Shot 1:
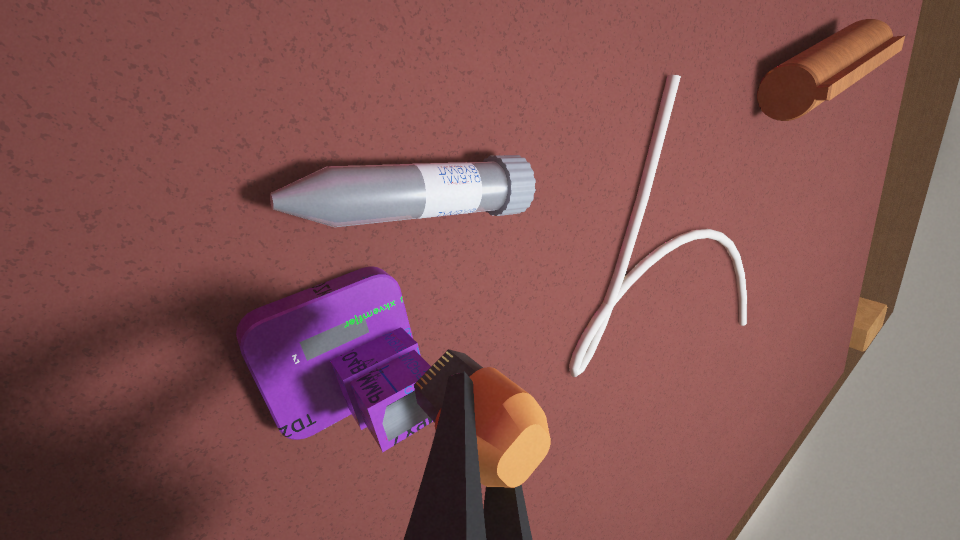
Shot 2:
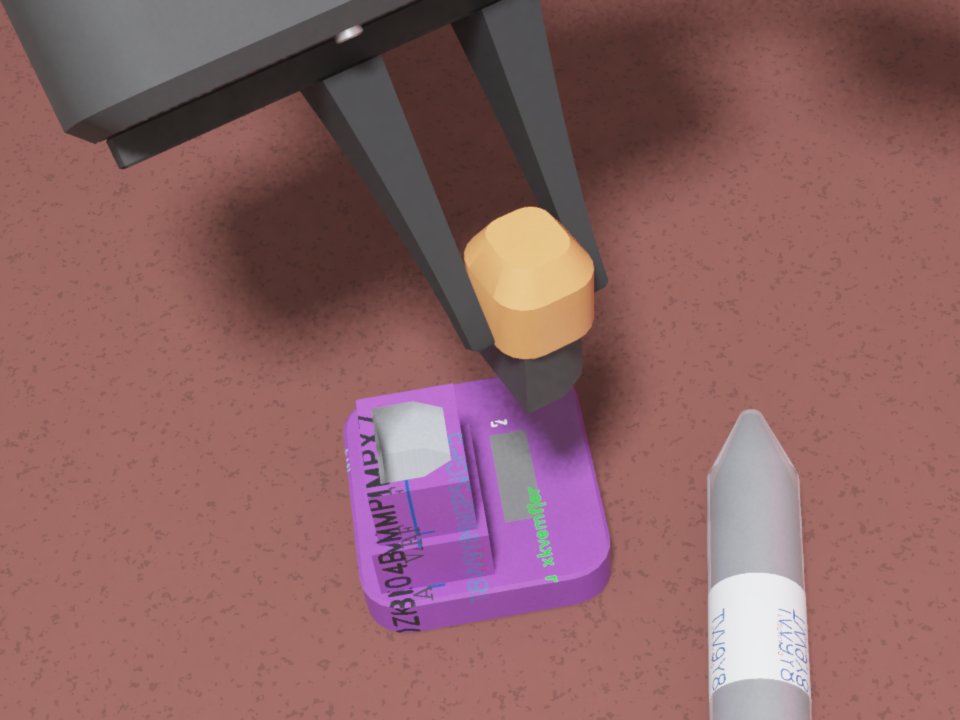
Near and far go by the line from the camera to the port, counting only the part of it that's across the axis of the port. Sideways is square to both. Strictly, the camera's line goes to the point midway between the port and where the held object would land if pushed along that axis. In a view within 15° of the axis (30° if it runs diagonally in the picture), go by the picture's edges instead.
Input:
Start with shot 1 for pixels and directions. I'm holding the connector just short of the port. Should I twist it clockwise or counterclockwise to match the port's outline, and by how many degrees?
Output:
Clockwise, 22 degrees.
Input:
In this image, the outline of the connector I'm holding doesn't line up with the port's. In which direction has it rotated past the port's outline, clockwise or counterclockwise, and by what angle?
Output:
Counterclockwise, 22°.
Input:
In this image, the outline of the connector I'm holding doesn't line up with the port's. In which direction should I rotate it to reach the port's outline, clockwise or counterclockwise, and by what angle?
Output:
Clockwise, 22°.
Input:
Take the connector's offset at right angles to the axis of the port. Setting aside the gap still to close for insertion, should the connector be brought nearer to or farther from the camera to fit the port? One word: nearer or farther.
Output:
farther
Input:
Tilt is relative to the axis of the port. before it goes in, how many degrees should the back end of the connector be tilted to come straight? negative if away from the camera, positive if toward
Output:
-2°
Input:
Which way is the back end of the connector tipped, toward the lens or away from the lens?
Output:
Toward the lens
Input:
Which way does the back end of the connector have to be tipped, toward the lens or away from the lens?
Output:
Away from the lens
